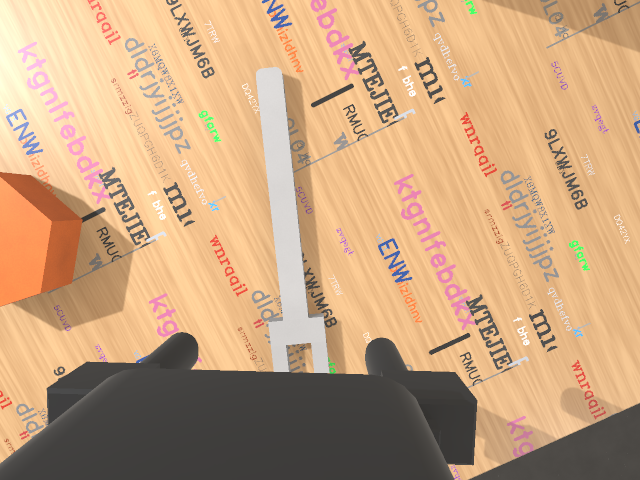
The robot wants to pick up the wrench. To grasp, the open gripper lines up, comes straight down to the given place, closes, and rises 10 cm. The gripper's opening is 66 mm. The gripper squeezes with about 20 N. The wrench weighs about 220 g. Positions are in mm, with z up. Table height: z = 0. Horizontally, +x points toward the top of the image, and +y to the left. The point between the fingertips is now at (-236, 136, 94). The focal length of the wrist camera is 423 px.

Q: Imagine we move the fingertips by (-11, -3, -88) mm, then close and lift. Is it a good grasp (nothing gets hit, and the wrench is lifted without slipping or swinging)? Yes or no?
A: Yes
